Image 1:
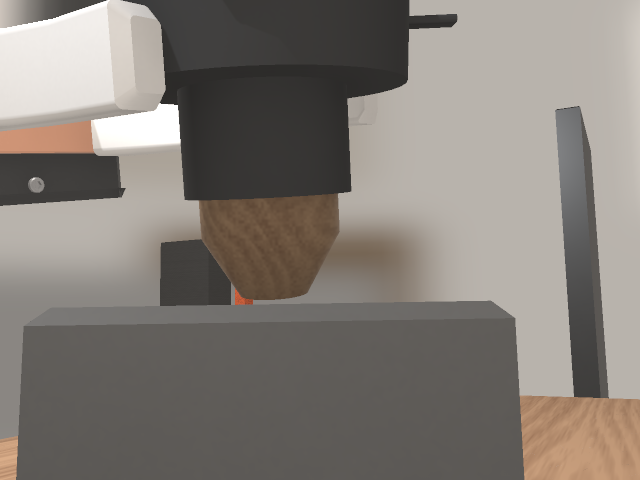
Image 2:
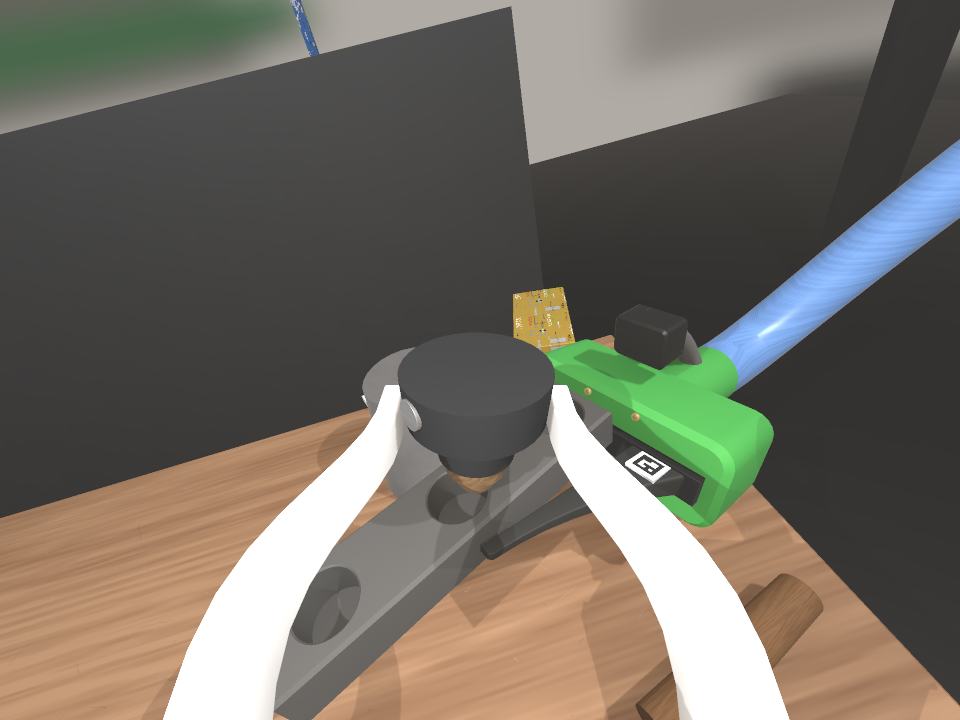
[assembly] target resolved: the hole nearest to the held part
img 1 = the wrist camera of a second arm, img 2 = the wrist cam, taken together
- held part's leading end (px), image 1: [274, 293]
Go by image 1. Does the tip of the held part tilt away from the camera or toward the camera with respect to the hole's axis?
away
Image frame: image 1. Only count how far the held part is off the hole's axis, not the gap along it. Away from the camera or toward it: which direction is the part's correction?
Away from the camera.
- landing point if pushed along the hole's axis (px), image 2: [478, 488]
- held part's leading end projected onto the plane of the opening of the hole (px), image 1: [274, 317]
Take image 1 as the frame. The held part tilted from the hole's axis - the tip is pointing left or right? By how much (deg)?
right, 3°
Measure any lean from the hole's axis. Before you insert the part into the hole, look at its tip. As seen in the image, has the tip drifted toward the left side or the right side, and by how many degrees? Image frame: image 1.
The right side, 3 degrees
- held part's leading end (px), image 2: [476, 481]
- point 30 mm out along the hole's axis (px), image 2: [439, 452]
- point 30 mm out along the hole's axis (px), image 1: [298, 180]
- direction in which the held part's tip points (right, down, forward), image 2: [0.00, 0.86, 0.51]
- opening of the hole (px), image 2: [456, 494]
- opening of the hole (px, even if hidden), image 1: [300, 318]
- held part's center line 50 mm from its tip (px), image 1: [259, 37]
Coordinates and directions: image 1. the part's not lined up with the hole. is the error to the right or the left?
to the left
